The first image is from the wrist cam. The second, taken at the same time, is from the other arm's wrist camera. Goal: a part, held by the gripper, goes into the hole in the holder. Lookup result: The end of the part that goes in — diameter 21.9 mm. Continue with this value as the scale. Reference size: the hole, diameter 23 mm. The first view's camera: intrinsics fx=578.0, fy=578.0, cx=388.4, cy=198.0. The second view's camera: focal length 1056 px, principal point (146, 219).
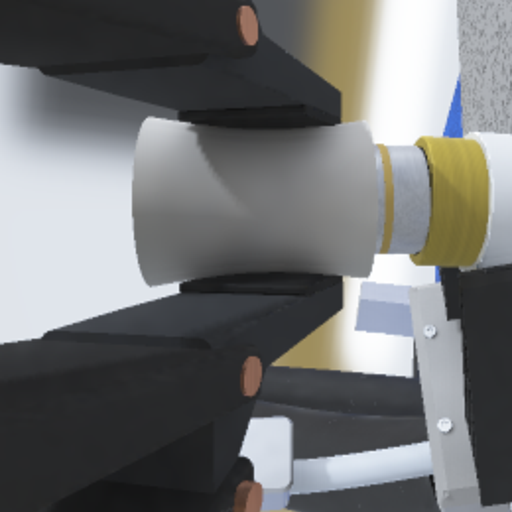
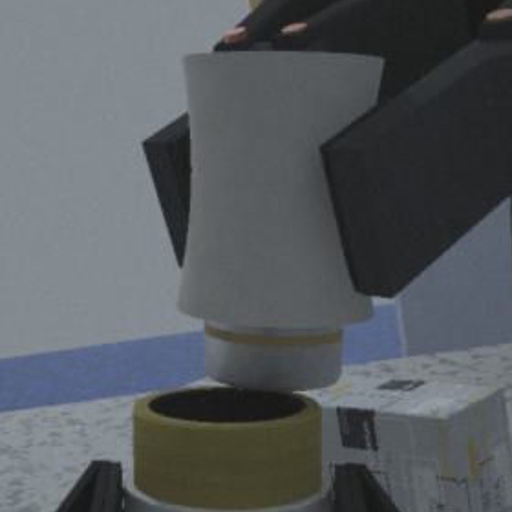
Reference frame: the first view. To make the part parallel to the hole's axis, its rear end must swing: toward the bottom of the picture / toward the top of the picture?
up
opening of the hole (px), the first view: (416, 200)
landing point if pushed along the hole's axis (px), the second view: (272, 392)
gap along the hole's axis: 2.7 mm
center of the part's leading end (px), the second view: (271, 375)
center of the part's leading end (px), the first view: (417, 199)
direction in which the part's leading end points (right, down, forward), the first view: [0.98, -0.01, 0.19]
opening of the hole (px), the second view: (226, 404)
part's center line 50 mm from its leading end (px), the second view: (281, 60)
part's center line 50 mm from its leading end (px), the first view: (154, 202)
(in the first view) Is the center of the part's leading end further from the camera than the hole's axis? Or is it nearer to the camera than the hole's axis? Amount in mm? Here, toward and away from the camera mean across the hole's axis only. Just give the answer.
nearer, 11.4 mm
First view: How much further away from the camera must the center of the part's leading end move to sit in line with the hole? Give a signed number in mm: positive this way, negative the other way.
11.4
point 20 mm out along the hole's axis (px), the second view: (225, 273)
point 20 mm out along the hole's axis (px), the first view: (326, 197)
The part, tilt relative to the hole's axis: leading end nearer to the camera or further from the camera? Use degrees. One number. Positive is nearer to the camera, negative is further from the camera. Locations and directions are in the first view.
0
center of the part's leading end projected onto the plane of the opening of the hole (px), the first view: (429, 199)
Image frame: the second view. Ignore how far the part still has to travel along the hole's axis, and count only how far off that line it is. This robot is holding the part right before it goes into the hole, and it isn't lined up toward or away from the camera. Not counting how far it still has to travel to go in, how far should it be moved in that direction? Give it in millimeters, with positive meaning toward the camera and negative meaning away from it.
+8.9 mm
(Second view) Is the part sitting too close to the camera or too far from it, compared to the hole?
Too far
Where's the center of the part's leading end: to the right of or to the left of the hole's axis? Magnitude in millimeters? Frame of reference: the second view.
right, 7.1 mm
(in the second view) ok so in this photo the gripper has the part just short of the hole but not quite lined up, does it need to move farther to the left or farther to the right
farther to the left
